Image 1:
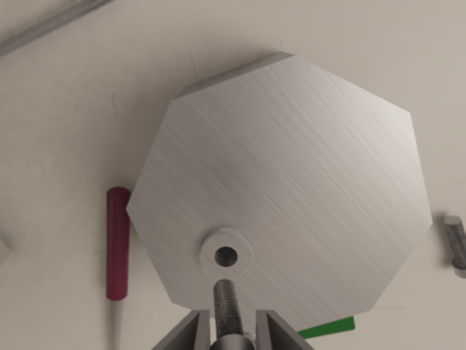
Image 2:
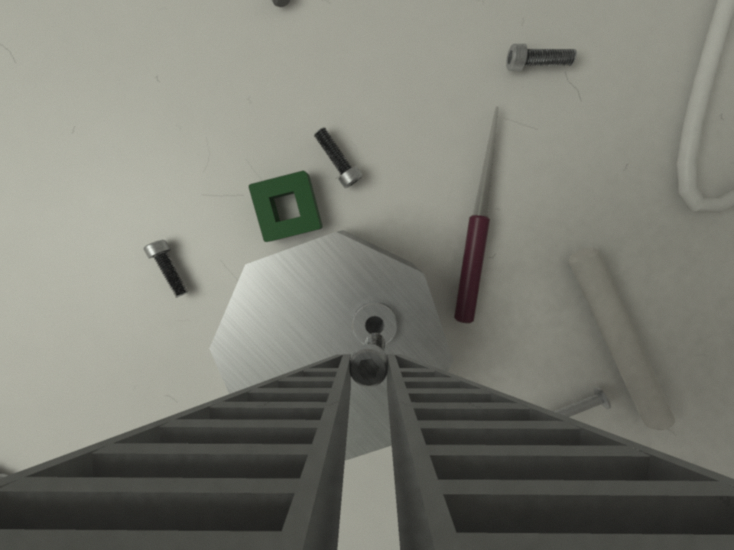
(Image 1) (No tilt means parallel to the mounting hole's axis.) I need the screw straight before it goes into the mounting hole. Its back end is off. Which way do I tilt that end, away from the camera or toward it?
Toward the camera.

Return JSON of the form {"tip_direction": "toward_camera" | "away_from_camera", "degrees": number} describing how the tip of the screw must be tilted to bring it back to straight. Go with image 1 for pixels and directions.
{"tip_direction": "away_from_camera", "degrees": 3}

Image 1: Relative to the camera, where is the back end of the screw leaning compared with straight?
Away from the camera

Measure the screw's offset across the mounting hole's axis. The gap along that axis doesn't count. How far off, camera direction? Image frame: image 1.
1 mm too close to the camera.

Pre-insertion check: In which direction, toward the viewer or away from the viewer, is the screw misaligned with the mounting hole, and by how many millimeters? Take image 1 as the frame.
Toward the viewer, 1 mm

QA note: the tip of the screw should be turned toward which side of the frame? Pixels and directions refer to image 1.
Right

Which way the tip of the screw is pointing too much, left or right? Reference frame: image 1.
It points too much to the left.
